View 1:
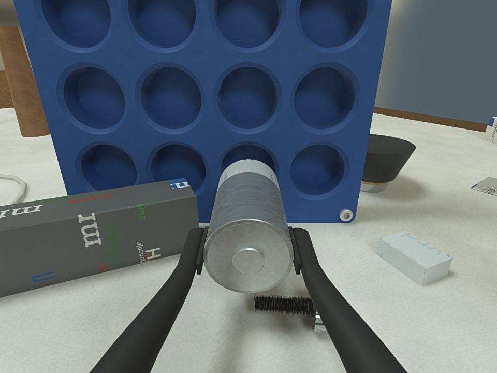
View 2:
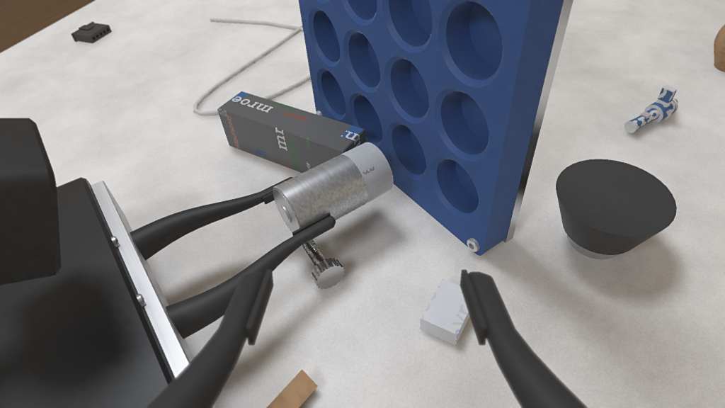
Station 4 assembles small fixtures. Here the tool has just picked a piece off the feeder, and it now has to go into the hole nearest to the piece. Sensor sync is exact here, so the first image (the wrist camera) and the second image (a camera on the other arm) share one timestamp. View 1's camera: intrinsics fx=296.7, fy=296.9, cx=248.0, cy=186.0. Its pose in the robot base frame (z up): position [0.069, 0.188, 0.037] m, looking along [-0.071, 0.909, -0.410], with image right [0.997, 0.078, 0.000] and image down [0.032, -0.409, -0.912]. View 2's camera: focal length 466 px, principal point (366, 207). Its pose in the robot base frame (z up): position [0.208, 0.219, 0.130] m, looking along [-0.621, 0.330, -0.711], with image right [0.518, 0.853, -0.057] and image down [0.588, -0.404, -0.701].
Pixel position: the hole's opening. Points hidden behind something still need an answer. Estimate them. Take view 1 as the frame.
(247, 172)
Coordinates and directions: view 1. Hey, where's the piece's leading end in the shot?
(248, 187)
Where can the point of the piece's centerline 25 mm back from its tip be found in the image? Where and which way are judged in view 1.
(248, 215)
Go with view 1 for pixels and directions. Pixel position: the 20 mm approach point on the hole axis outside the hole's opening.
(247, 189)
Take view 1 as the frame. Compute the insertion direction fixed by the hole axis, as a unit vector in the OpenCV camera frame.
[0.00, -0.41, 0.91]
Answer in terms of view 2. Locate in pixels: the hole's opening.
(405, 151)
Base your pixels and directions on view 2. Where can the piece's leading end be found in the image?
(377, 166)
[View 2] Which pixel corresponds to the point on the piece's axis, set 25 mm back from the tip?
(334, 189)
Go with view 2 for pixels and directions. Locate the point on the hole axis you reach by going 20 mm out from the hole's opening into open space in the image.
(373, 168)
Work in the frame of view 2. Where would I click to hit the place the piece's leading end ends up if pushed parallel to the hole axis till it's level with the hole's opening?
(405, 152)
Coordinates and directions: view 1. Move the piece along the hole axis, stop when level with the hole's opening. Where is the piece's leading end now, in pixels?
(248, 172)
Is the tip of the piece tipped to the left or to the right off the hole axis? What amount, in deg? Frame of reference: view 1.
0 degrees
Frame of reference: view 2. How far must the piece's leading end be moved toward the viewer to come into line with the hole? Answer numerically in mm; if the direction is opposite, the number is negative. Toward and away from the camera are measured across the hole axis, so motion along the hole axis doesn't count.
-0.2
